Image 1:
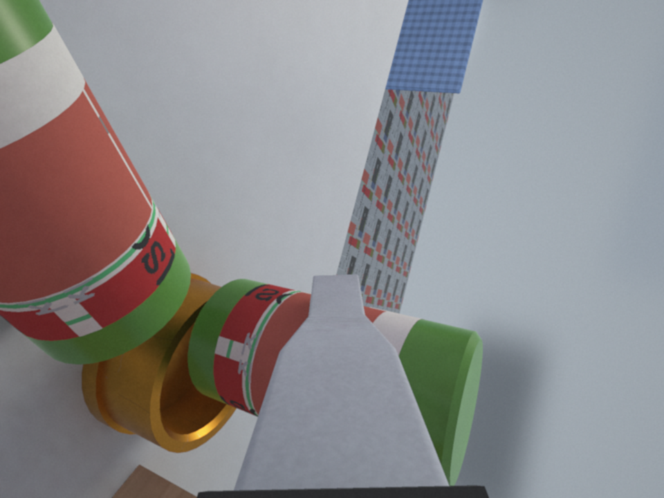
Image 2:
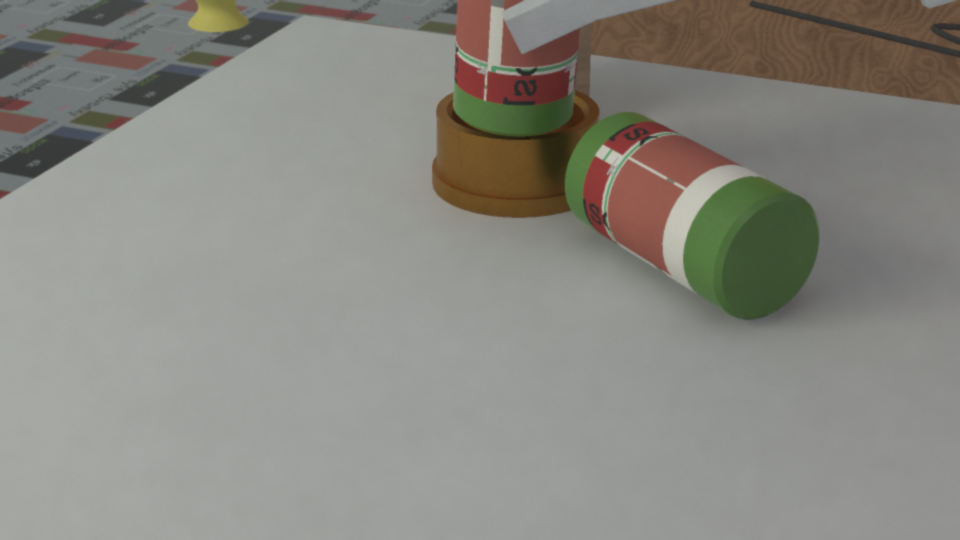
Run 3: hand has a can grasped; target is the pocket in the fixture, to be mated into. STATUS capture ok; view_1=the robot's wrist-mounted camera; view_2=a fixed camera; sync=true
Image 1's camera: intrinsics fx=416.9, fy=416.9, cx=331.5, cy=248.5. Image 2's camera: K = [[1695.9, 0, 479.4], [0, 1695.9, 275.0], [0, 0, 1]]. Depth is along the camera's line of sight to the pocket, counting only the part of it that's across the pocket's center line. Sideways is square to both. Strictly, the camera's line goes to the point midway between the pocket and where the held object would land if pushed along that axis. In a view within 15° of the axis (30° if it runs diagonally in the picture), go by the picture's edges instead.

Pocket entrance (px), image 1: [215, 369]
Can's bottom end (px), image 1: [229, 335]
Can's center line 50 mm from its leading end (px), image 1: [343, 371]
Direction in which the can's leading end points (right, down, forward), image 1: [-0.88, -0.15, 0.45]
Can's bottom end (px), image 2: [512, 112]
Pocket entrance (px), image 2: [517, 109]
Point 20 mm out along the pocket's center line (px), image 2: [518, 61]
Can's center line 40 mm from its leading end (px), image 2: [519, 15]
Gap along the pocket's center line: 5 mm
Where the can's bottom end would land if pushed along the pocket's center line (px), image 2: [512, 123]
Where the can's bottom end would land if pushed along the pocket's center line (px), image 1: [219, 332]

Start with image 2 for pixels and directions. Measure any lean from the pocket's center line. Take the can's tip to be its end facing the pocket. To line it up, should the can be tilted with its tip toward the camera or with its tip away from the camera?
Tilt it 4° with its tip toward the camera.

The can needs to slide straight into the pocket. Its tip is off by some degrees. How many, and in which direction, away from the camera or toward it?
4 degrees, away from the camera.

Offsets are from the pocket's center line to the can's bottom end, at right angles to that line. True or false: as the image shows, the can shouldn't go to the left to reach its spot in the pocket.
True

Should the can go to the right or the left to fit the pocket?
It should go to the right.

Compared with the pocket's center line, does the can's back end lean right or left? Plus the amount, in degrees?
Right, 3°

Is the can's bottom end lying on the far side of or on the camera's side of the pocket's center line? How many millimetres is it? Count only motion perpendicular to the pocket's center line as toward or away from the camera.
Camera's side, 16 mm

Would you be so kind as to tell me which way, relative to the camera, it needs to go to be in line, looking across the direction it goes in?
Away from the camera

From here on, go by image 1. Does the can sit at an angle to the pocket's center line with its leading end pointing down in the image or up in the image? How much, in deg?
Down, 1°
